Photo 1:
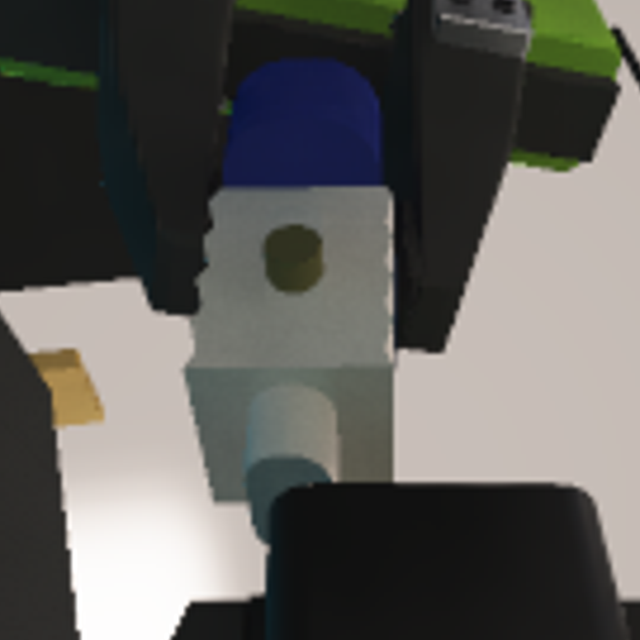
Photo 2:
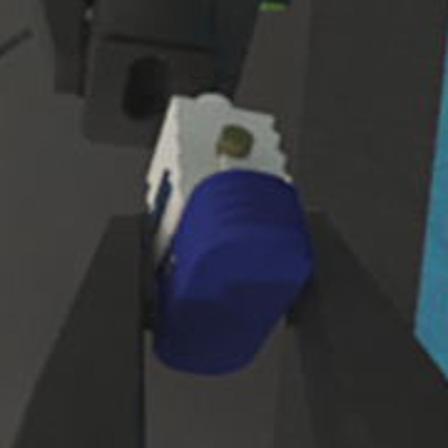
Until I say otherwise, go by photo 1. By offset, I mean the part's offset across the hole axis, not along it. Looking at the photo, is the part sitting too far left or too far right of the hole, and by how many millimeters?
Too far left, 16 mm
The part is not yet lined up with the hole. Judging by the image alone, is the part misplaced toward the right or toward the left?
Toward the left
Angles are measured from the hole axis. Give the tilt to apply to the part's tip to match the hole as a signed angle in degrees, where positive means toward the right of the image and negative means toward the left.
+3°
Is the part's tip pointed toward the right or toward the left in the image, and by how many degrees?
Toward the left, 3°
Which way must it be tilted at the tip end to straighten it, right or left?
right
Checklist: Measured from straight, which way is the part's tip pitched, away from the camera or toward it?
The tip is pitched 5° away from the camera.
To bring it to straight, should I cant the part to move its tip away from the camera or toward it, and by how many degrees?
Tip toward the camera, 5°
